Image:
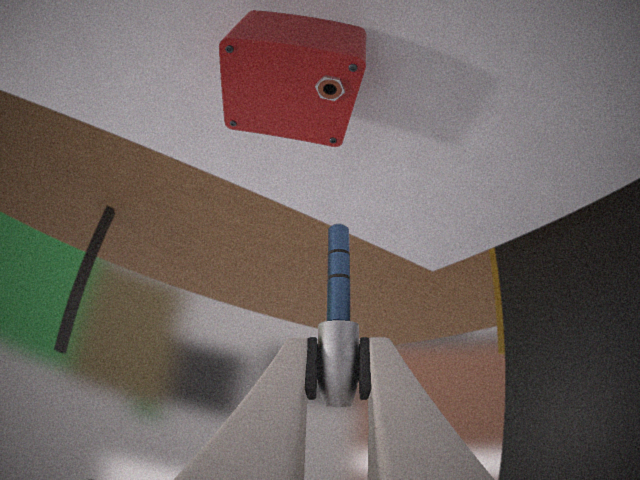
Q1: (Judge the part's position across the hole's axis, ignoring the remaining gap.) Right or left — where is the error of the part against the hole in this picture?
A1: Right

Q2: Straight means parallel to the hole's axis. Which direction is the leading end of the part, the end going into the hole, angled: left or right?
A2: left

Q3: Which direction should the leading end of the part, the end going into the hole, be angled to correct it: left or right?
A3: right

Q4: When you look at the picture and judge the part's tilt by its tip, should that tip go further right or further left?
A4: The tip should go further right.
